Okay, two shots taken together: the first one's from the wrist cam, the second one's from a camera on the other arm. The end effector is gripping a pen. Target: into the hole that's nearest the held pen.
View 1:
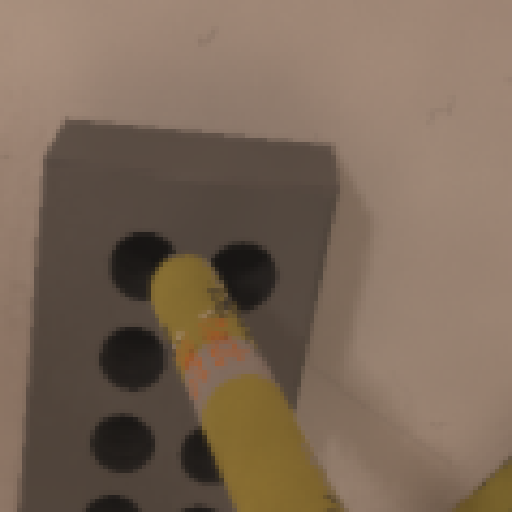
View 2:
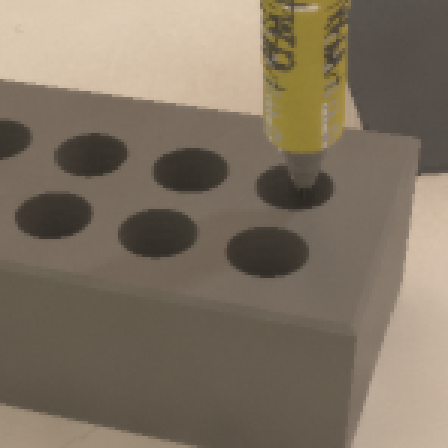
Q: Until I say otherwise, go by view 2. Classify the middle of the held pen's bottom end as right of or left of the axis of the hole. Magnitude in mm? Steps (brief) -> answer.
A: Leading end at [303, 196], hole at [294, 186]
Gap along the axis ≈ 1.5 mm
Pushed straight in, it lands at [303, 205]
Its miss has a component of 9.4 px right
Scale that way ≈ 7.18 px/mm
Offset = 9.4 / 7.18 = 1.3 mm
=> right, 1.3 mm

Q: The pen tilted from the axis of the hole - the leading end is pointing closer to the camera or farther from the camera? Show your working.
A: If it were straight, the pen would be seen about 54° from end-on
It's seen about 42° from end-on
Its rear end leans 54 - 42 = 12° closer to the camera, so its leading end points farther from the camera
=> farther

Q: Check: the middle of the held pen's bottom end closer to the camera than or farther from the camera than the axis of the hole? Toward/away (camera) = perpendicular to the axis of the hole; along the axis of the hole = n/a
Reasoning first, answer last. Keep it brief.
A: View 2: leading end at [303, 196], hole at [294, 186]
View 1: leading end at [169, 259], hole at [143, 266]
Let g be the gap along the axis, d the offset away from view 2's camera, and s the offset to the right in view 2
s ≈ 1.3 mm
In view 2 it looks -1.3 mm out along the axis: 0.81 g + 0.58 d = -1.3
In view 1 it looks 3.7 mm across the axis (right is positive): -0.95 d - 0.32 s = 3.7
Solving: g = 1.5 mm, d = -4.3 mm
=> closer

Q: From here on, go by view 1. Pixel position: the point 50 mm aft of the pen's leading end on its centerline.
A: [230, 386]

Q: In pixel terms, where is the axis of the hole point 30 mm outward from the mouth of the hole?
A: [127, 333]

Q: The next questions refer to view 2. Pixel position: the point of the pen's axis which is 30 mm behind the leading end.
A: [304, 29]

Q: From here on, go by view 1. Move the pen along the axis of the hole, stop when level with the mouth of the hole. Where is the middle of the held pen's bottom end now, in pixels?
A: [170, 256]
